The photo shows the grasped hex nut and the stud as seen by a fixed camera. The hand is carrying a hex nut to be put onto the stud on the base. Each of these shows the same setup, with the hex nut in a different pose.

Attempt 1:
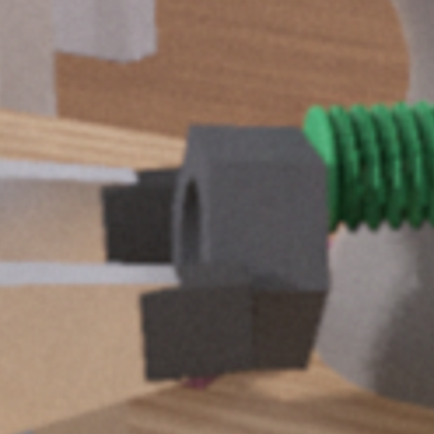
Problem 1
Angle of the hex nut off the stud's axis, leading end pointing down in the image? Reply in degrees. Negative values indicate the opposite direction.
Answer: +4
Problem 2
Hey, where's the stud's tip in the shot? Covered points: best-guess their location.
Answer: [313, 170]
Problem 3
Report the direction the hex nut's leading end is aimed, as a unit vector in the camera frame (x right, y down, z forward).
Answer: [0.94, 0.02, 0.35]

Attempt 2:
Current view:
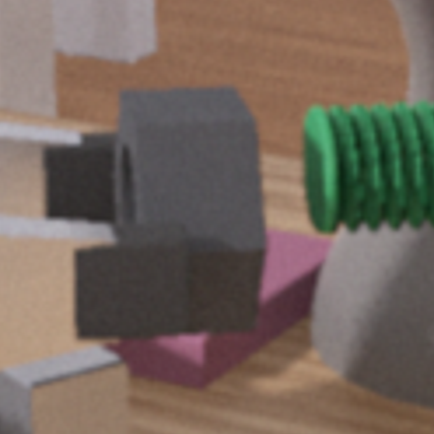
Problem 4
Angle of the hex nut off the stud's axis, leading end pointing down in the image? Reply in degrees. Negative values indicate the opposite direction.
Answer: 0
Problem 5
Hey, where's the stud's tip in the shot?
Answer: [313, 170]
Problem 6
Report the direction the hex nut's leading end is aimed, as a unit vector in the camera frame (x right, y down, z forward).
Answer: [0.94, -0.05, 0.33]
